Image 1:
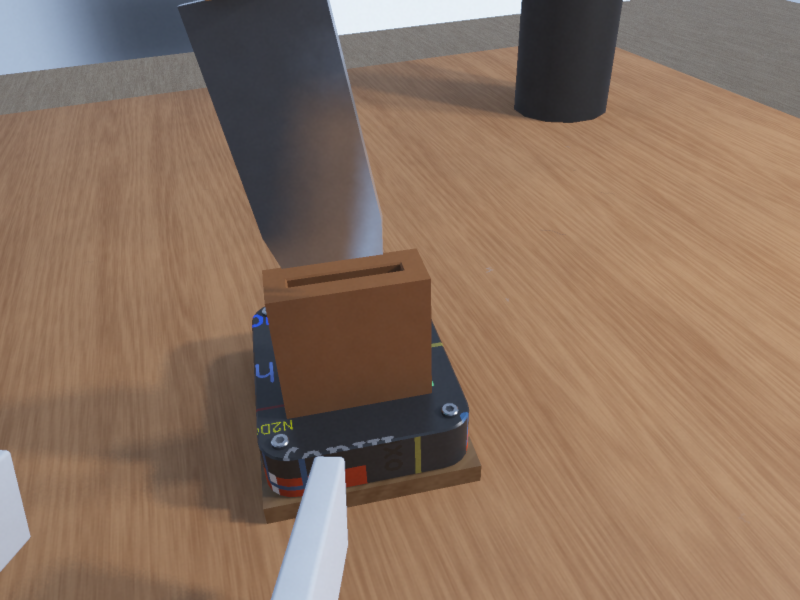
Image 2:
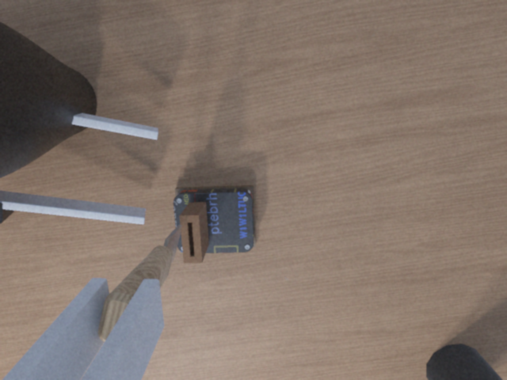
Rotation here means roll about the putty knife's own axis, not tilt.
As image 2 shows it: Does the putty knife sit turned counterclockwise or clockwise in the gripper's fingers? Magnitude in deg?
14 degrees clockwise

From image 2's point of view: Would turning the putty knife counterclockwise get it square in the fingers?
yes
